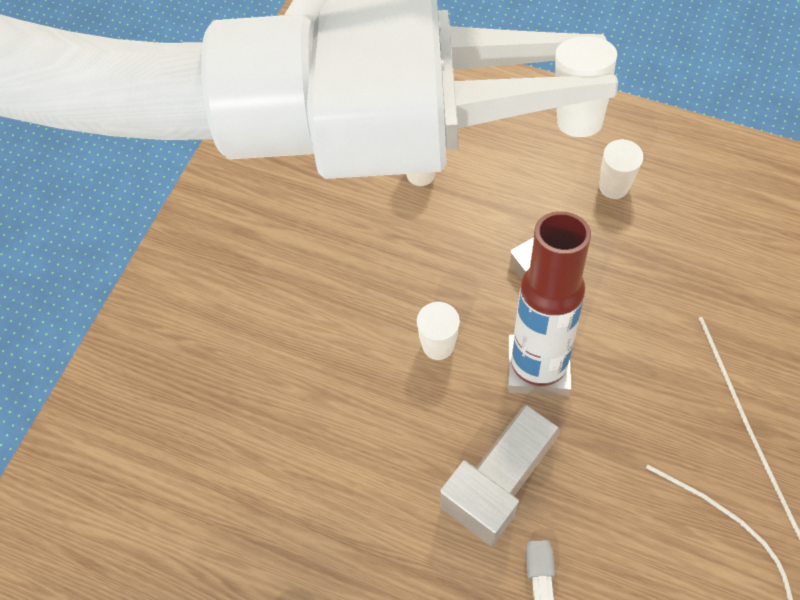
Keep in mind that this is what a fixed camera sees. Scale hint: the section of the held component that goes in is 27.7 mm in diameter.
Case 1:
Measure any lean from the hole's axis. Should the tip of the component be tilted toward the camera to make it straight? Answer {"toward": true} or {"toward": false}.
{"toward": false}
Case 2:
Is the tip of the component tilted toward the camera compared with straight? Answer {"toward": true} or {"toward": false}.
{"toward": true}
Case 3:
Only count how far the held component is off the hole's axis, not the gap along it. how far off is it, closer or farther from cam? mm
farther, 1.4 mm
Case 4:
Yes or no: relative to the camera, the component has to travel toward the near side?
Yes
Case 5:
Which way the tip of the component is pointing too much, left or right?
It points too much to the right.
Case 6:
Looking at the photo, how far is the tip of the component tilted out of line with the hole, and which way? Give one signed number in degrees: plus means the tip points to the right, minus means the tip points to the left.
3.8°
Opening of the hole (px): (562, 231)
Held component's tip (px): (579, 123)
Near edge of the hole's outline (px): (559, 249)
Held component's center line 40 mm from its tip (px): (585, 57)
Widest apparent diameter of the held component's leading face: 45 px
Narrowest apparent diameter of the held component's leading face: 27 px
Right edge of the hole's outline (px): (586, 235)
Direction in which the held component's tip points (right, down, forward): [0.07, 0.66, 0.75]
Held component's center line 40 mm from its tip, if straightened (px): (590, 61)
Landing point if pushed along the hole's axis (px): (561, 229)
